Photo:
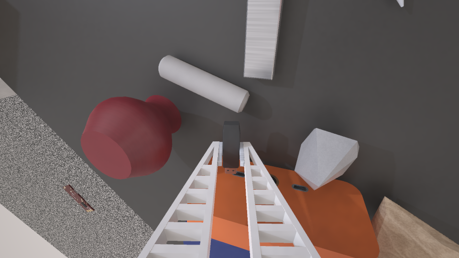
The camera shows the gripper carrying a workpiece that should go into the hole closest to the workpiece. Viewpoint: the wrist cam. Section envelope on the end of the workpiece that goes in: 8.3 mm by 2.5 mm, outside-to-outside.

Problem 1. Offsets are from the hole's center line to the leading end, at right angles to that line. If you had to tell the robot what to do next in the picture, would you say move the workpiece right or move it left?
I'd say move it right.

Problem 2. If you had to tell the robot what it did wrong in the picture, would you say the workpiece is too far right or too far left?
I'd say it's too far left.

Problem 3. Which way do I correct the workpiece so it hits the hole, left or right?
right

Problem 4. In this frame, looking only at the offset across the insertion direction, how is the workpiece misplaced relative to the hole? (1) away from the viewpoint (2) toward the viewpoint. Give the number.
2

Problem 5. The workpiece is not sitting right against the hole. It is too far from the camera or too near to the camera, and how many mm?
Too near to the camera, by 3 mm.

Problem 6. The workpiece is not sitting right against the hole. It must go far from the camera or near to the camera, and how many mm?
Far from the camera, by 3 mm.
